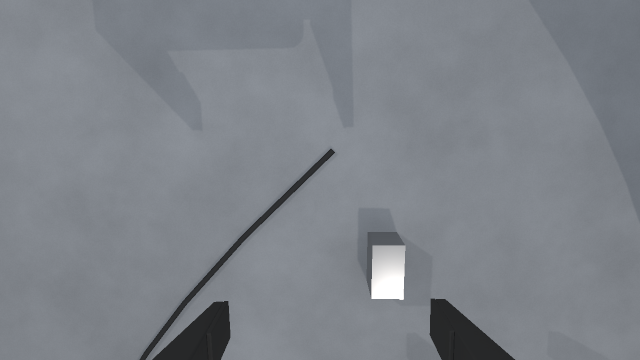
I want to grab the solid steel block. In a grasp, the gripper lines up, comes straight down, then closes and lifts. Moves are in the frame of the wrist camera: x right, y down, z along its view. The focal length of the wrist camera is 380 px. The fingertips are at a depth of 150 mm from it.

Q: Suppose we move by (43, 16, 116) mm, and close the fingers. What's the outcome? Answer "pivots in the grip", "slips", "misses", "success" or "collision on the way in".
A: success

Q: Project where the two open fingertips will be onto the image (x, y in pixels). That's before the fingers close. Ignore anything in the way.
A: (330, 281) and (444, 279)

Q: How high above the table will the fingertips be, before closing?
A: 5 mm

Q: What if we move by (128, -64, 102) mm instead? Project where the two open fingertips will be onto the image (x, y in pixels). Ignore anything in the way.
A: (458, 167) and (578, 165)
